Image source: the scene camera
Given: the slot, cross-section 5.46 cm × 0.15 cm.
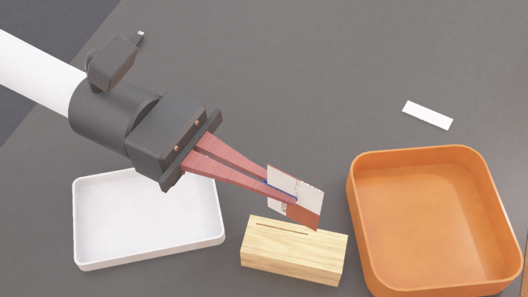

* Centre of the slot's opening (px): (281, 228)
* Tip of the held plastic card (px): (291, 218)
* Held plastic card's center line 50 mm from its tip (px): (293, 196)
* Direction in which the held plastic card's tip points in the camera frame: [0.01, 0.50, 0.86]
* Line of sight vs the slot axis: 26°
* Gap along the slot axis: 27.1 mm
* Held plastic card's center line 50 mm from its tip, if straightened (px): (294, 193)
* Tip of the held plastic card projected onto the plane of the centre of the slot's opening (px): (290, 230)
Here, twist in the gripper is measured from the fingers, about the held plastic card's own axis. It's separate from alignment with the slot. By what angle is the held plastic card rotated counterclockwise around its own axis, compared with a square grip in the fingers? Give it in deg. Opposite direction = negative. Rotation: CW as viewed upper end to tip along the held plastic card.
0
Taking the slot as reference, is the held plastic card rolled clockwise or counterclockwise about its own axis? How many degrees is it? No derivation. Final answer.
Clockwise, 17°
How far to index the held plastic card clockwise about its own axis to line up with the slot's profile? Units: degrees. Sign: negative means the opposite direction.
-17
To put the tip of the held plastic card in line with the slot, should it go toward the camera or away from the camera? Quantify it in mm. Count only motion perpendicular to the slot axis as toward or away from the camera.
Away, 1.4 mm
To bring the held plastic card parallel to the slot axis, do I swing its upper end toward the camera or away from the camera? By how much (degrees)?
Away, 4°
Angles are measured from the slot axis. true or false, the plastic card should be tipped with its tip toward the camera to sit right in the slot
true
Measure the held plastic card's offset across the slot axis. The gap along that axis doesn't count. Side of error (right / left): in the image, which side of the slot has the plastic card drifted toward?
Right
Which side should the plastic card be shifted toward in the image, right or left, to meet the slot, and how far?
Left, 9.0 mm
